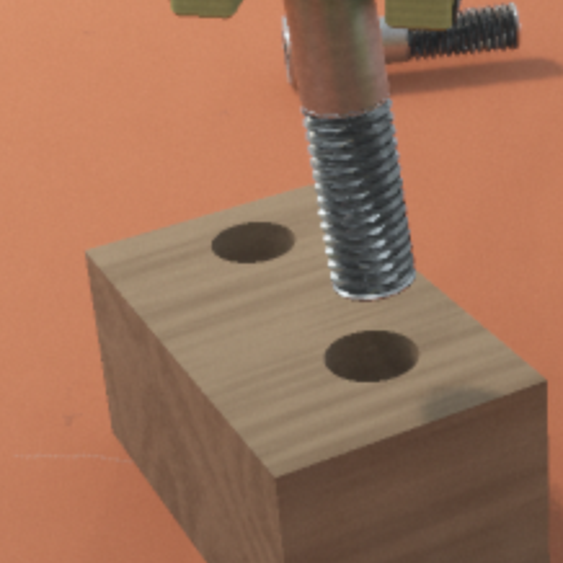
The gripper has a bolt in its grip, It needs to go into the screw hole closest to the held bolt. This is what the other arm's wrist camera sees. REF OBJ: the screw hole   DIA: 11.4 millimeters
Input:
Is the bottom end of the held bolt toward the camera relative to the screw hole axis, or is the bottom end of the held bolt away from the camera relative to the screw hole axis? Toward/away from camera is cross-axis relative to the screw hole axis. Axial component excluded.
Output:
Toward

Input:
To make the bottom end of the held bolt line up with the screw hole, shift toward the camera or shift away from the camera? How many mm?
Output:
2.8 mm away
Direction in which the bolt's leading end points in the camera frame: [0.15, 0.88, 0.44]
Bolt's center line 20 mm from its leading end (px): (349, 122)

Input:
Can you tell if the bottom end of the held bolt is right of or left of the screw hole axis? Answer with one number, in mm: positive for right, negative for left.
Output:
0.9

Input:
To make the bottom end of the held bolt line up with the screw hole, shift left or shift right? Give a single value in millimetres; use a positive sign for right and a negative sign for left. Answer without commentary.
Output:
-0.9
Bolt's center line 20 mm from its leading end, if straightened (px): (364, 122)

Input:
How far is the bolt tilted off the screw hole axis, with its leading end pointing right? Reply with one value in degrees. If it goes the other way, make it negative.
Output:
5

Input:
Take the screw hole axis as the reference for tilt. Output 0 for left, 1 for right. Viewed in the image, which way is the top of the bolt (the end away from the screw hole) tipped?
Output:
0
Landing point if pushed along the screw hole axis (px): (379, 368)
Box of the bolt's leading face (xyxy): [332, 261, 415, 302]
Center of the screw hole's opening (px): (371, 355)
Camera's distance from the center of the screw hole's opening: 20.7 cm
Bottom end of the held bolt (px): (374, 281)
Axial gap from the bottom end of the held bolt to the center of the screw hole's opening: 11.8 mm
